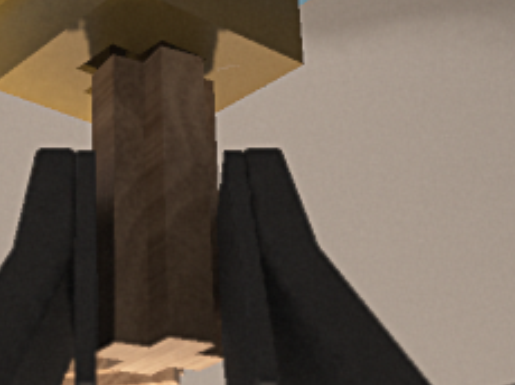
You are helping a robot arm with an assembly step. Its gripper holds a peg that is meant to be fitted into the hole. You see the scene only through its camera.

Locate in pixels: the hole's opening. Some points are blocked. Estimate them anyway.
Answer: x=143, y=76

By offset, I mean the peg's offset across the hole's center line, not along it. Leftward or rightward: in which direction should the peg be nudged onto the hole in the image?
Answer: Leftward

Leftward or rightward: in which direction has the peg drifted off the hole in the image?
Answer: Rightward

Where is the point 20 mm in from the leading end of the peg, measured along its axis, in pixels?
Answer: x=156, y=220

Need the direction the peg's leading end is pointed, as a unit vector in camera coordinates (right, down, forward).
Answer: [0.00, -0.93, 0.36]

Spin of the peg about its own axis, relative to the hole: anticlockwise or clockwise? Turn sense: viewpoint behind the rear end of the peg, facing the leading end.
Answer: anticlockwise

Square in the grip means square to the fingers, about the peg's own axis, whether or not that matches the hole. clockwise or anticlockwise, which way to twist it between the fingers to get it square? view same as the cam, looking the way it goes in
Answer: anticlockwise

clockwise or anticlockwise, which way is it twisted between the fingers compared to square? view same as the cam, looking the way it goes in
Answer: clockwise

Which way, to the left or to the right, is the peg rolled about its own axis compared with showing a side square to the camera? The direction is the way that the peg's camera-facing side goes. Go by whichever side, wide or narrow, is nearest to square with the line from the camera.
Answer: right

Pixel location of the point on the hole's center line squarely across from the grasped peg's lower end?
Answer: x=143, y=84

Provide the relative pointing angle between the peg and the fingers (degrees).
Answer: 26 deg

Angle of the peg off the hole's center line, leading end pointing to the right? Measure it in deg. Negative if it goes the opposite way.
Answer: 0

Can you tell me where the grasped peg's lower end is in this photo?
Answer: x=152, y=78

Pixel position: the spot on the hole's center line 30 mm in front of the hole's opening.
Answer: x=148, y=290

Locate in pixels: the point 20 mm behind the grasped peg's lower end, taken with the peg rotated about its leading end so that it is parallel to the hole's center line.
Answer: x=156, y=220

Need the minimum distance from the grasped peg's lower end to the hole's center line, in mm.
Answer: 1.8 mm
